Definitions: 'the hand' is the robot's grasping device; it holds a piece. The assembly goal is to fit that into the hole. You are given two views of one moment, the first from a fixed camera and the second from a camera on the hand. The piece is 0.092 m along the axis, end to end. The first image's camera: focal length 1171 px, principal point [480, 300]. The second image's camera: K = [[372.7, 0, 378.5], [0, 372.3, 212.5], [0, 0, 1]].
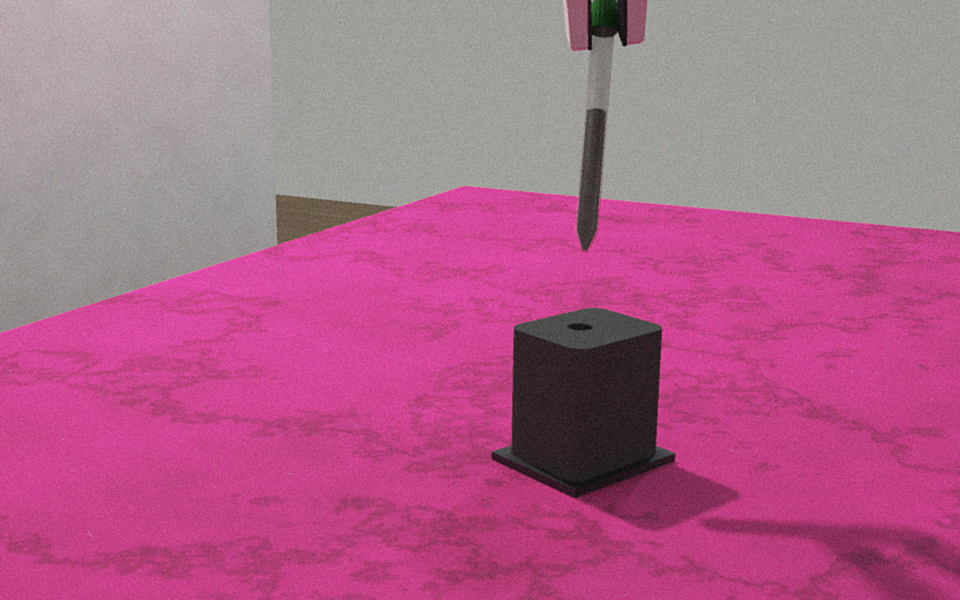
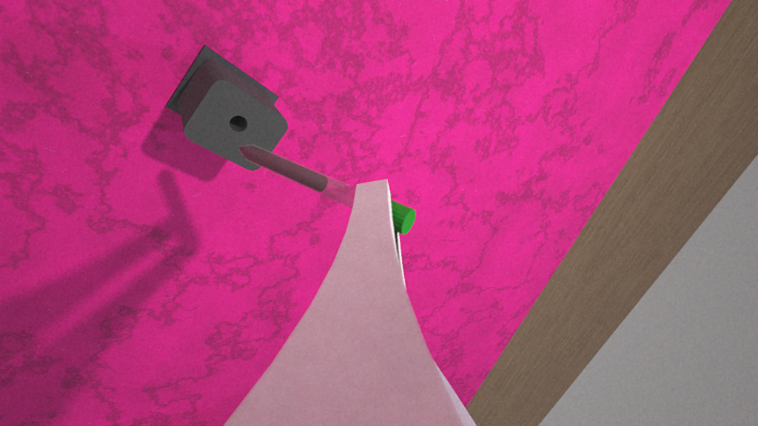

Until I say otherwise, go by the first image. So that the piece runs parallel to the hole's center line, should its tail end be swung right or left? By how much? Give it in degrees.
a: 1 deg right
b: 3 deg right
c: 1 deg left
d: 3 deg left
d
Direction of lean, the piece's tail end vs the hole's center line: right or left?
Right
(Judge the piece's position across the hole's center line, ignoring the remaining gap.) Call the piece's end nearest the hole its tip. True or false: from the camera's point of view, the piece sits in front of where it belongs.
True
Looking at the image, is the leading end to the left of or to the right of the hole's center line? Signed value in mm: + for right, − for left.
0.6
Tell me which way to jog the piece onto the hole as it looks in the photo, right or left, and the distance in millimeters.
Left, 0.6 millimeters
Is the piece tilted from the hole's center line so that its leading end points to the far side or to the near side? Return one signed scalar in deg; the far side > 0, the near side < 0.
-29
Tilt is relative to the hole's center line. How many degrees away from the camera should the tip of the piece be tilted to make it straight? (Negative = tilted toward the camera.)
29°
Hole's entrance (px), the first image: [580, 326]
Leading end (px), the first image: [584, 252]
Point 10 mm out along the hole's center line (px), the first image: [581, 299]
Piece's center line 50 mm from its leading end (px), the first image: [596, 115]
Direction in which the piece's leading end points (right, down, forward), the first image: [-0.10, 0.97, -0.23]
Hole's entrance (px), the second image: [238, 124]
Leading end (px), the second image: [239, 147]
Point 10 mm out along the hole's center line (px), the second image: [241, 131]
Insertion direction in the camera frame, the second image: [-0.45, -0.52, 0.72]
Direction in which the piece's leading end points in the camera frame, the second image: [-0.82, -0.37, 0.44]
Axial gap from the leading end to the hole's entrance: 27.6 mm
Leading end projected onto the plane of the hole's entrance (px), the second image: [230, 126]
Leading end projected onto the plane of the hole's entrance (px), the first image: [582, 330]
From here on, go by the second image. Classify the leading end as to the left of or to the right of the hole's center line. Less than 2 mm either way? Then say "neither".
Left
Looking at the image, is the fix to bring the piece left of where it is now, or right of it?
The fix is to bring it right.
